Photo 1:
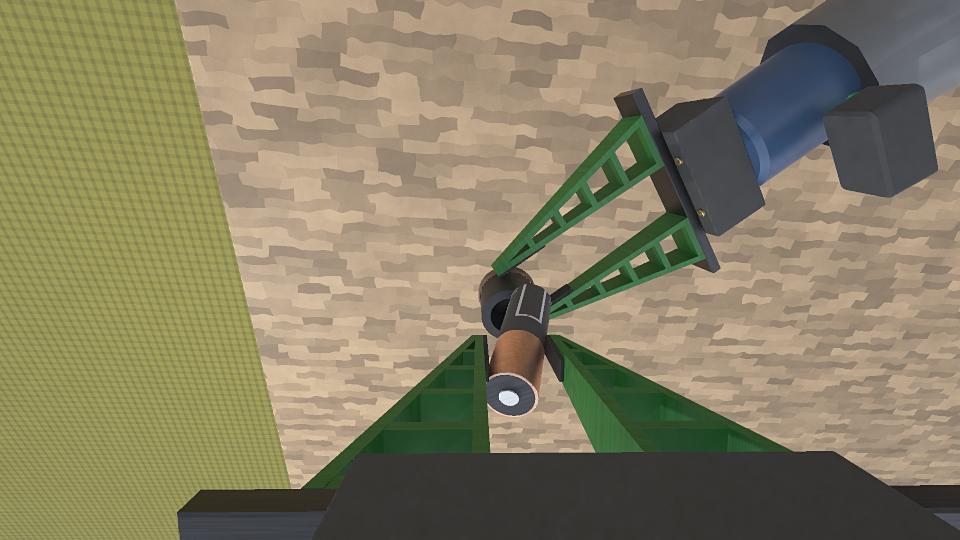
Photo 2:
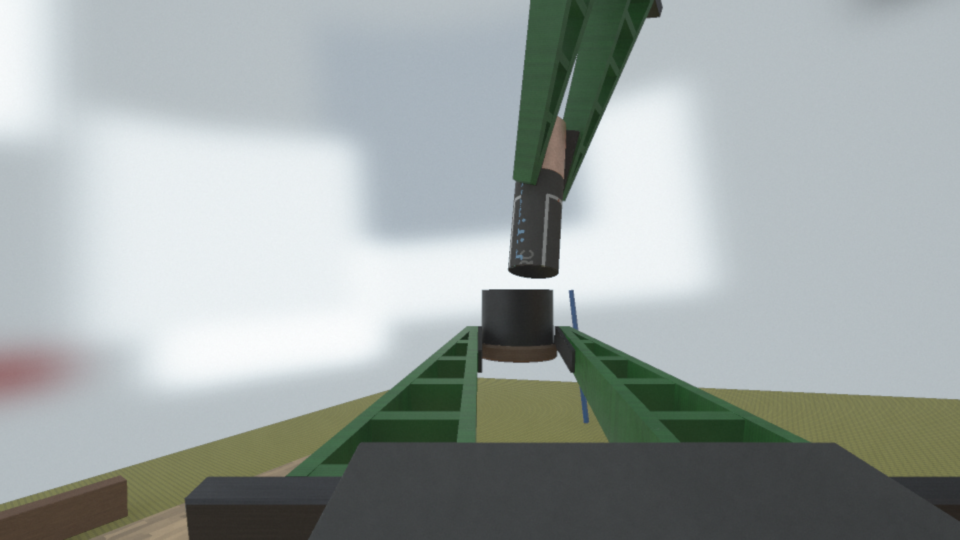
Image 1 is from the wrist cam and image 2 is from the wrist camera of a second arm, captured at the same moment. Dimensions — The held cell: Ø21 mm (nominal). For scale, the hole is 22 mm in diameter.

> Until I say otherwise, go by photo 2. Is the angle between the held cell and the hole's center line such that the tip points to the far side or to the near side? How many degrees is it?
near side, 13 deg
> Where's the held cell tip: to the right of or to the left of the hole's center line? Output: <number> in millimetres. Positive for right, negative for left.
7
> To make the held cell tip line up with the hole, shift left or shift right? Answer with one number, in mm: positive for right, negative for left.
-7
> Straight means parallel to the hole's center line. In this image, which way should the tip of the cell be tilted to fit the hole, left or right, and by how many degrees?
Right, 5 degrees
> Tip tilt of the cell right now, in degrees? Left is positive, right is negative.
+5°
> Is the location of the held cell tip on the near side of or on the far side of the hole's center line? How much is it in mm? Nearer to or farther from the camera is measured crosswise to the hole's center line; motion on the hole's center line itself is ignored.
near side, 14 mm
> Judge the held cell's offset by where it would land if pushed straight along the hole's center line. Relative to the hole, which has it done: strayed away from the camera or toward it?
toward
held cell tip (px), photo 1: (530, 301)
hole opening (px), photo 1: (510, 316)
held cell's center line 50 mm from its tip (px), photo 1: (517, 361)
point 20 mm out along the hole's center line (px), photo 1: (513, 336)
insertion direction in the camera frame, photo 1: [-0.01, -0.40, 0.91]
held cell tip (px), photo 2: (533, 272)
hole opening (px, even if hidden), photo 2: (517, 289)
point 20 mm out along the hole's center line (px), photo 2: (516, 245)
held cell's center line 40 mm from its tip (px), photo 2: (539, 185)
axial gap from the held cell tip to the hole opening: 7 mm
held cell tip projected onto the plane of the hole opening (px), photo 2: (533, 288)
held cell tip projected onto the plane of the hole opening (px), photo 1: (529, 295)
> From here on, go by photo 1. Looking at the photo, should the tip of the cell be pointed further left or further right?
It should be pointed further left.
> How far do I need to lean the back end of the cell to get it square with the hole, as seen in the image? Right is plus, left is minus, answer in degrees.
13°
